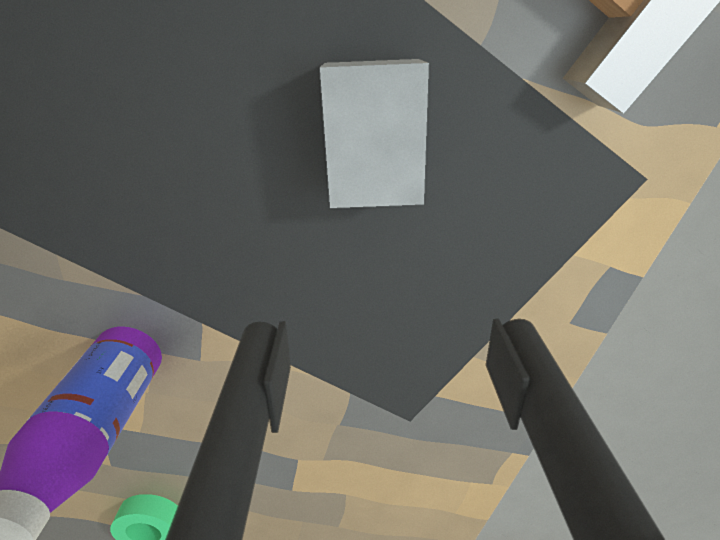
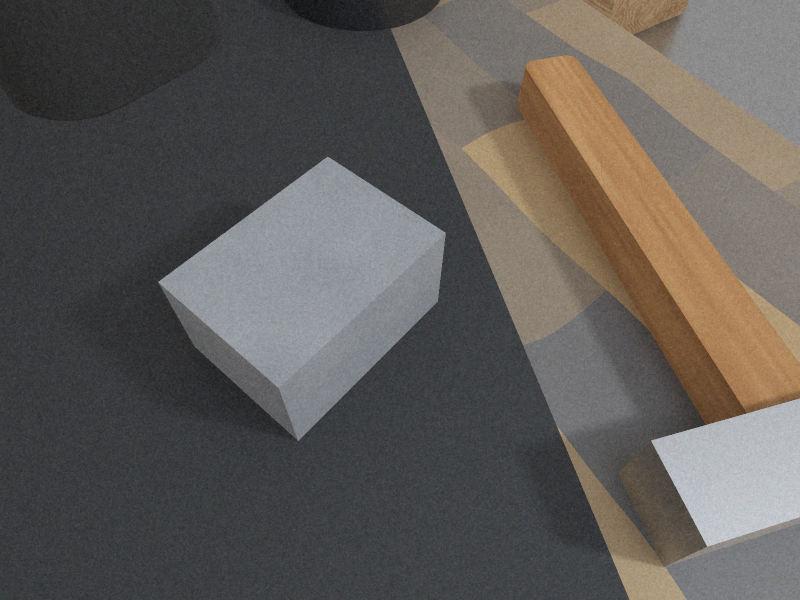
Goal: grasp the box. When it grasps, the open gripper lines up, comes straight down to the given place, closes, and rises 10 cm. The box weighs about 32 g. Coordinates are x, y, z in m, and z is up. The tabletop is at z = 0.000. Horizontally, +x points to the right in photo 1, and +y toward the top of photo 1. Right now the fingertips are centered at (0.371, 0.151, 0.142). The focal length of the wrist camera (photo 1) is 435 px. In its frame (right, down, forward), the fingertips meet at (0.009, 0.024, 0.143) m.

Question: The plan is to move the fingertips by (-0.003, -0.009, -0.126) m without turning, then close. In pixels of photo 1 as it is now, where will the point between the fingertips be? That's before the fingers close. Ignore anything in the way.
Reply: (369, 223)

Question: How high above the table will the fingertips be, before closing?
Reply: 0.016 m

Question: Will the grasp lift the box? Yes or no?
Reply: No

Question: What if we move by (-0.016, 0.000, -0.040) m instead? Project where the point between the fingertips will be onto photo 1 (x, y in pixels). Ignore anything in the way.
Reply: (343, 283)

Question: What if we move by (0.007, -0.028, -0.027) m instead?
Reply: (400, 356)
